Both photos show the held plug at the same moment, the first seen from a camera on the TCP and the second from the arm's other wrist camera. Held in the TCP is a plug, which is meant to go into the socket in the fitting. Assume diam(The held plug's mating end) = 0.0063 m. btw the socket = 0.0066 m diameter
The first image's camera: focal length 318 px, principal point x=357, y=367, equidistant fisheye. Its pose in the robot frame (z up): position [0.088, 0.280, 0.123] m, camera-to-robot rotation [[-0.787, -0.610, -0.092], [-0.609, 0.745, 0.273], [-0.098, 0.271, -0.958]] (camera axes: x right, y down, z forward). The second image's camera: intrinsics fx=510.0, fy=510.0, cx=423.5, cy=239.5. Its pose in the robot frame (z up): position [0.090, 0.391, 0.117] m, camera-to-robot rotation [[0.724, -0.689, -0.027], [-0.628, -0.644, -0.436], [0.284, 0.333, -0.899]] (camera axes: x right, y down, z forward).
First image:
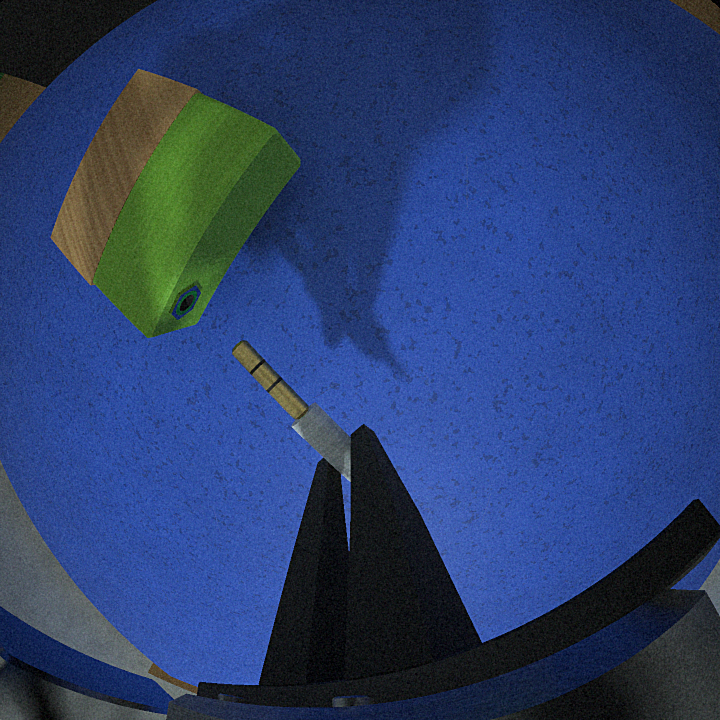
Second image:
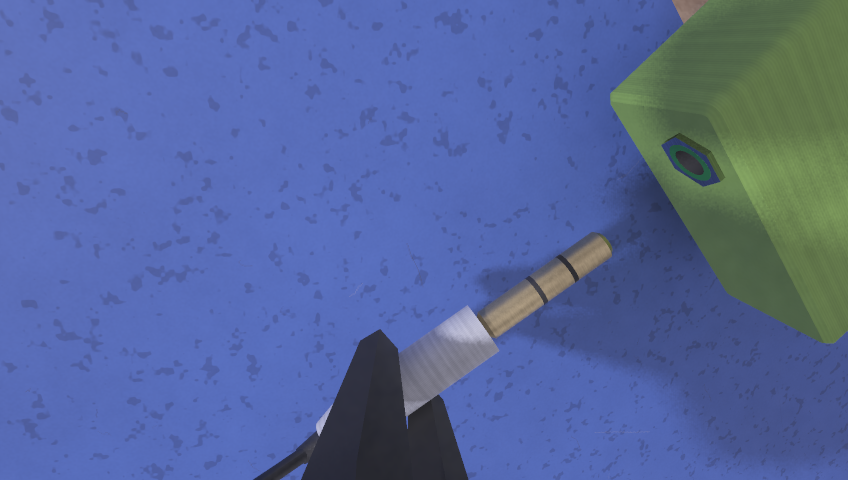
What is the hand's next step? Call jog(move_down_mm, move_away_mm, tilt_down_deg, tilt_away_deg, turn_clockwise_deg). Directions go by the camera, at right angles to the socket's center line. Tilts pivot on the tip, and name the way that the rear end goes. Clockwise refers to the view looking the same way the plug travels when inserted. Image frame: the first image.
jog(0.0, -0.1, -8, -5, 0)
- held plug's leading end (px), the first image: x=237, y=345
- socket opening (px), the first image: x=186, y=302
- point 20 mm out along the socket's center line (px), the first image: x=230, y=339
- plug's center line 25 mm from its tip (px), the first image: x=292, y=403
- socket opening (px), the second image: x=689, y=162
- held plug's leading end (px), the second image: x=604, y=242
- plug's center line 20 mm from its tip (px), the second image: x=523, y=299
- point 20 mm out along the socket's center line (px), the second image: x=616, y=231
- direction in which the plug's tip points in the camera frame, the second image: [0.82, -0.57, 0.04]
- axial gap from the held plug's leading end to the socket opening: 23.0 mm
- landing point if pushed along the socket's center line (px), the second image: x=689, y=162
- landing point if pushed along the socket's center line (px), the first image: x=186, y=302
